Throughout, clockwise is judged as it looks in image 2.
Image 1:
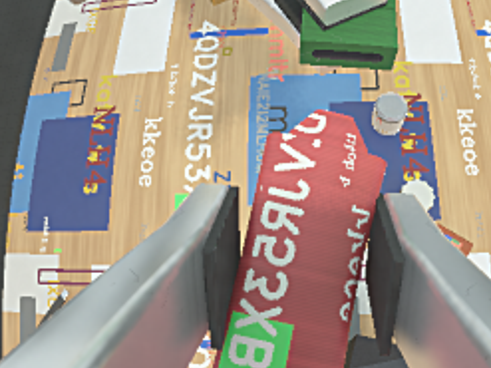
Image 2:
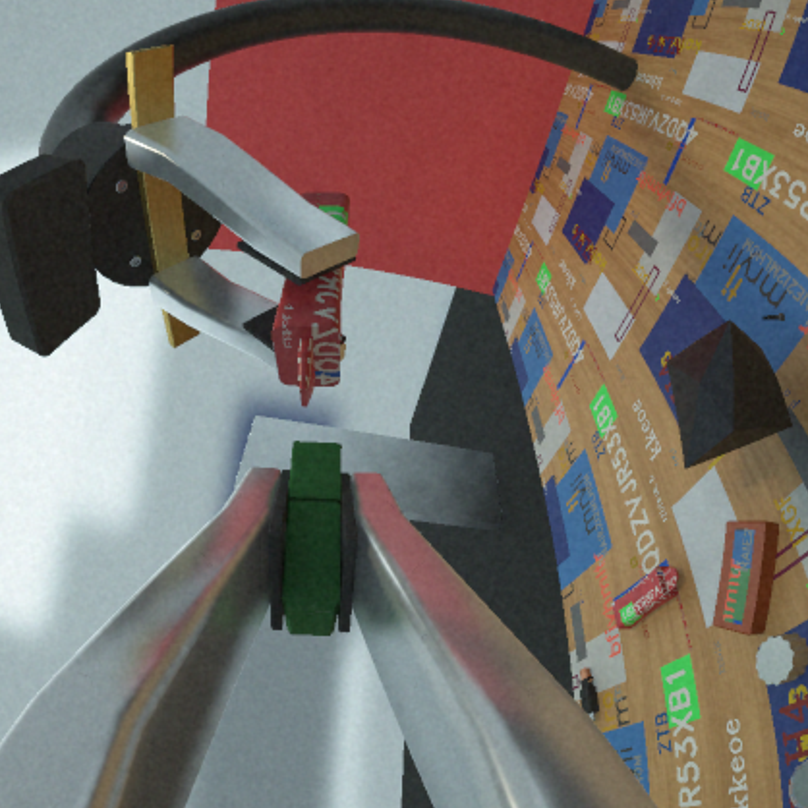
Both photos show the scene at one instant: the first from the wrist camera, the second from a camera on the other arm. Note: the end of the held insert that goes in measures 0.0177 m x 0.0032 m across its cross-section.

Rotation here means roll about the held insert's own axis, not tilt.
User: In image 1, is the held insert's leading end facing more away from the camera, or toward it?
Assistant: away
